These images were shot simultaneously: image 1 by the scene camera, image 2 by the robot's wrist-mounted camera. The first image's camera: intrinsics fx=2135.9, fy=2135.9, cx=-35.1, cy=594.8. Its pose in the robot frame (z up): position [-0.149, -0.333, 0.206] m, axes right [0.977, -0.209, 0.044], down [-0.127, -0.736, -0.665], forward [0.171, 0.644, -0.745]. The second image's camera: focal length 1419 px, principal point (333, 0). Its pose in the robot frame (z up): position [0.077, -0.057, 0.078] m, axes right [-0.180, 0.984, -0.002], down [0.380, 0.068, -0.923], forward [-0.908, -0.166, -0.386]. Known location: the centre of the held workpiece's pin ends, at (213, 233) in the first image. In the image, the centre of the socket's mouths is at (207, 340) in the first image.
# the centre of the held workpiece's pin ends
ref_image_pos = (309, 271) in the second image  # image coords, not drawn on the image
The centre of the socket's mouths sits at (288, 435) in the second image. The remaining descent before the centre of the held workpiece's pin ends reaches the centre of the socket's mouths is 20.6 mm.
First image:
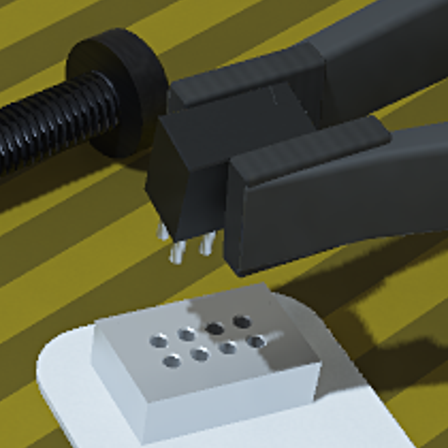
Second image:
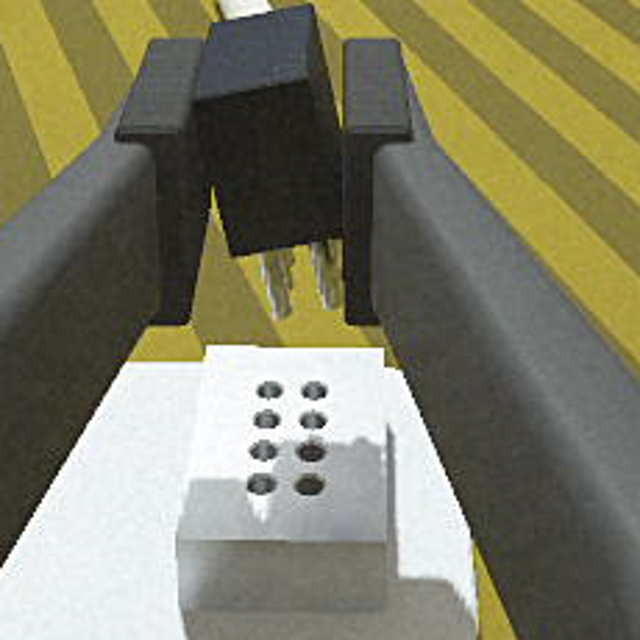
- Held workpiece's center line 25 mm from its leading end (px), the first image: (239, 126)
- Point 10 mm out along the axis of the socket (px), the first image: (215, 294)
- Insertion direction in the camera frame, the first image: [-0.04, 0.67, 0.75]
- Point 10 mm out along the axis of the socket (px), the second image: (287, 359)
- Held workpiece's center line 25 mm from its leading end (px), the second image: (255, 50)
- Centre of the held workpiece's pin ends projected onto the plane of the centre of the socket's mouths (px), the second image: (311, 430)
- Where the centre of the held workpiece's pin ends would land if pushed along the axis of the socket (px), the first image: (196, 332)

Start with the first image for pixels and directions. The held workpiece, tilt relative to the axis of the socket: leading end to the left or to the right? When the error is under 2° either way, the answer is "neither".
Left

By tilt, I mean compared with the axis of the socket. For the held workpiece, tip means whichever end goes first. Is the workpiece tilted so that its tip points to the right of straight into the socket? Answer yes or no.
no

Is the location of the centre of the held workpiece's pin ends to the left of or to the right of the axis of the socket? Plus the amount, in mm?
Left, 2 mm

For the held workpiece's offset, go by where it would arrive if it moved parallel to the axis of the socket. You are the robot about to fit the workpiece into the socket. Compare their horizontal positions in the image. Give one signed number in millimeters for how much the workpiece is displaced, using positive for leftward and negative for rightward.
+2 mm

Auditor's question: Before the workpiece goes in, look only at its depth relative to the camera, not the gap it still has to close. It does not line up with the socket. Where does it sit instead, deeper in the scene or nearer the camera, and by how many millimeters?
Deeper in the scene, 2 mm

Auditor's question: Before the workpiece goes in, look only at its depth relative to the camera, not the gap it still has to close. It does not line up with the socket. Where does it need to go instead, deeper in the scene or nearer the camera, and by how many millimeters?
Nearer the camera, 2 mm

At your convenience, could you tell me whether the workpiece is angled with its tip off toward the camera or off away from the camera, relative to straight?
Away

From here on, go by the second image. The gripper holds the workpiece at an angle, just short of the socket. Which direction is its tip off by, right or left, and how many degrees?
Right, 12 degrees

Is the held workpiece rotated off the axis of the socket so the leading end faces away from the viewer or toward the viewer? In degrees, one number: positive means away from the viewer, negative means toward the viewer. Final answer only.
-5

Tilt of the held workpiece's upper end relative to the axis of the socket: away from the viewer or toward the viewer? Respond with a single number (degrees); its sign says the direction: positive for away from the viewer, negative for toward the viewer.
5
